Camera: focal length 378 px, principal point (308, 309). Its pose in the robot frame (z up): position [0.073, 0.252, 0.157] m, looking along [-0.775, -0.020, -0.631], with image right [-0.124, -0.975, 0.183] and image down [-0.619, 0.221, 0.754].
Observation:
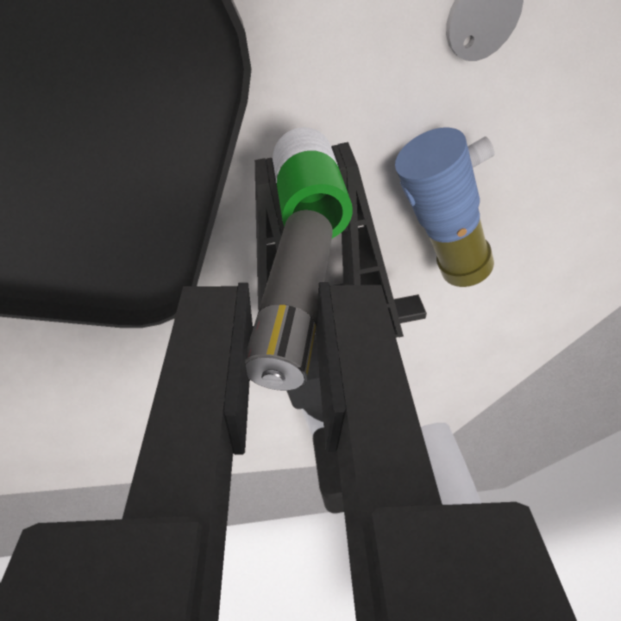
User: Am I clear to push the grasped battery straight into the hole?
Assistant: No. Tilt the grasped battery's back end 16° right and 5° away from the camera, pivoting on its tip. Shift the grasped battery 3.5 mm right and 2.2 mm towards the camera. Then push it straight in.

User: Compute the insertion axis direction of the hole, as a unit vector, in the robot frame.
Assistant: [0.01, -0.04, -1.00]

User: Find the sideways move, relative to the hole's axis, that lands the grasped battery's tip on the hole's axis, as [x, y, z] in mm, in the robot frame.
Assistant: [2.4, -3.3, 0.2]

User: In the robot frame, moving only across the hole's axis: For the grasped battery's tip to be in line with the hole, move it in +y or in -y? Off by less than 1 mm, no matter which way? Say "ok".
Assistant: -y

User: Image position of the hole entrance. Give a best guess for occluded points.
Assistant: (317, 215)

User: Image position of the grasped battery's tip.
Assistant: (308, 229)

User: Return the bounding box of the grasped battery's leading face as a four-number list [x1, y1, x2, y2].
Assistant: [285, 209, 332, 248]

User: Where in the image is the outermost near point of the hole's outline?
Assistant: (312, 194)

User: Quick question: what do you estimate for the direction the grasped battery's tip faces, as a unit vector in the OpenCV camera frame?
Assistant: [0.15, -0.75, 0.64]

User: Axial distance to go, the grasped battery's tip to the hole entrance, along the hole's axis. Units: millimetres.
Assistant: 2.6 mm

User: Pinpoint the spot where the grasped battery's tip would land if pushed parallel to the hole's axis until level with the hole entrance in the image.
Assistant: (307, 224)
